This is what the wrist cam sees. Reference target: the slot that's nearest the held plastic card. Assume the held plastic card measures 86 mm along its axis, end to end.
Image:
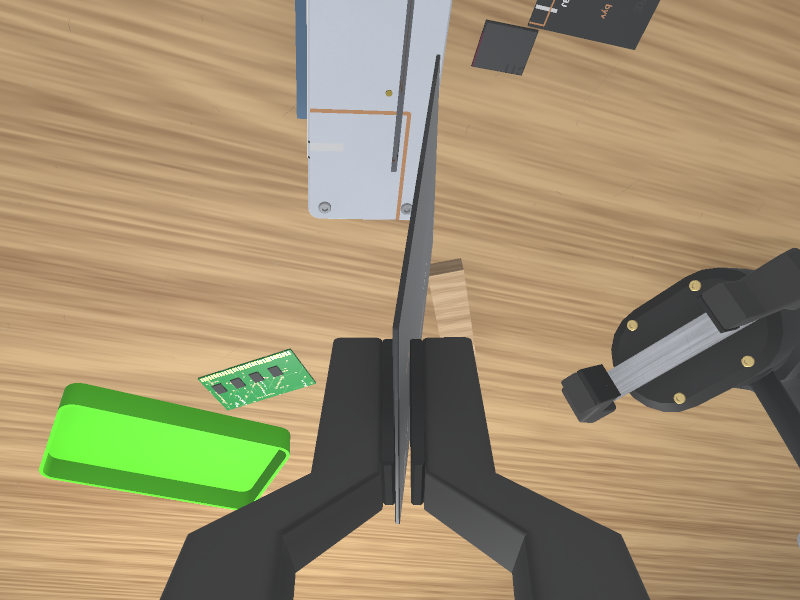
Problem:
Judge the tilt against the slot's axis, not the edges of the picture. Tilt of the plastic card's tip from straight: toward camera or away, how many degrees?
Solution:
Away, 3.3°

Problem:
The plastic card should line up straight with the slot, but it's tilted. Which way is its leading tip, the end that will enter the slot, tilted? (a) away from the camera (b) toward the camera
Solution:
a

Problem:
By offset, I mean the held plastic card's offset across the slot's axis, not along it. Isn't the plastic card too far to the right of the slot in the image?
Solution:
Yes

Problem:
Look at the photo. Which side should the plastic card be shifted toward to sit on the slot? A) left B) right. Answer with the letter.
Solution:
A

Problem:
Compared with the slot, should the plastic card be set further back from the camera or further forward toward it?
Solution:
Further back

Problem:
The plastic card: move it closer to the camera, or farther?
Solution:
Farther

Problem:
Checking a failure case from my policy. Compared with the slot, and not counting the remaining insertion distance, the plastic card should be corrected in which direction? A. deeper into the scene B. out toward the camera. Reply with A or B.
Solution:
A

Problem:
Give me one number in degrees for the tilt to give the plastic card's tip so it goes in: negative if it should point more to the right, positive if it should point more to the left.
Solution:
+11.0°

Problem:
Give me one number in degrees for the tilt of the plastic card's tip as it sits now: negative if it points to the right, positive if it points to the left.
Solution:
-11.0°

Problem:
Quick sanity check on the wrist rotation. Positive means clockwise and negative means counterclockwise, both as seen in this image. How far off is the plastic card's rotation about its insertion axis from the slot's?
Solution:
-5.4°
